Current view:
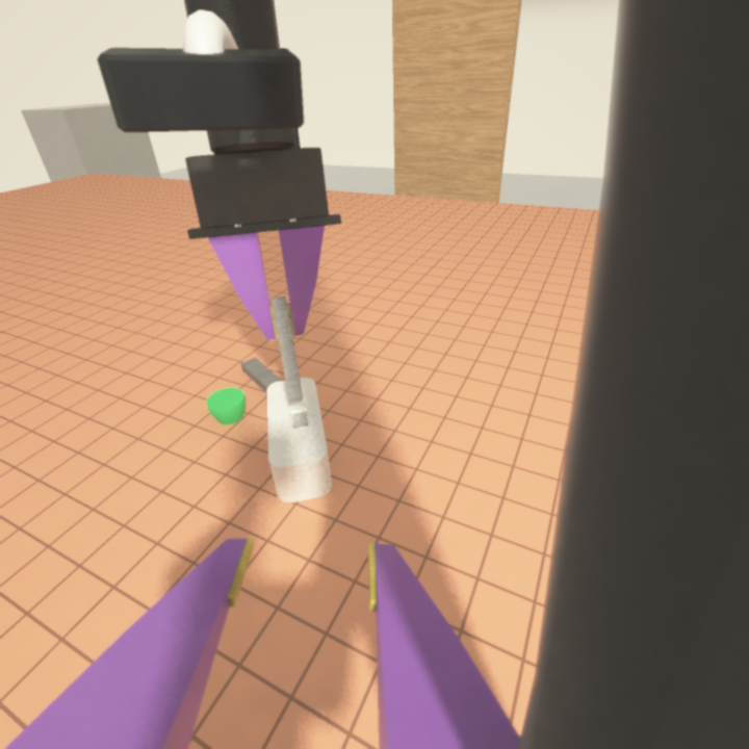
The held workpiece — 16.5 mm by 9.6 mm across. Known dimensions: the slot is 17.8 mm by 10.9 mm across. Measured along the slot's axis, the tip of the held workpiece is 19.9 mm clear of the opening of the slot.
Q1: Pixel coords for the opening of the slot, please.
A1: [299, 418]
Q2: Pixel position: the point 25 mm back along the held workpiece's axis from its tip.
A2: [290, 365]
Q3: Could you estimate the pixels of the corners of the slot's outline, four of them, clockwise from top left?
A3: [291, 412], [305, 409], [307, 424], [293, 427]
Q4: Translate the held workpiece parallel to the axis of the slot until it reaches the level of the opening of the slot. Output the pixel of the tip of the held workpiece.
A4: [300, 421]
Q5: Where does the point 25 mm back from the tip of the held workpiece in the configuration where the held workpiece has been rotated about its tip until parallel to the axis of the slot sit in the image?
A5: [291, 371]
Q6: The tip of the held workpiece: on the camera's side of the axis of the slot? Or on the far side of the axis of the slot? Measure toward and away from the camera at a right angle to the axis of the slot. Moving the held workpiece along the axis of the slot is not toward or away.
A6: Camera's side
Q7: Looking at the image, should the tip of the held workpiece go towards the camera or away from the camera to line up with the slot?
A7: Away
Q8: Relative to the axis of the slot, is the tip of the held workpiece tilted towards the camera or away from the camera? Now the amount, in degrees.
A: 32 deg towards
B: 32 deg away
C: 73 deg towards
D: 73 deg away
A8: A
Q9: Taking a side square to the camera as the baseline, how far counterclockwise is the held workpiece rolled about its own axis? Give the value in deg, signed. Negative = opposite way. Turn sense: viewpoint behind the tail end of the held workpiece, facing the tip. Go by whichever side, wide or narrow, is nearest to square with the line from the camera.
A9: -2
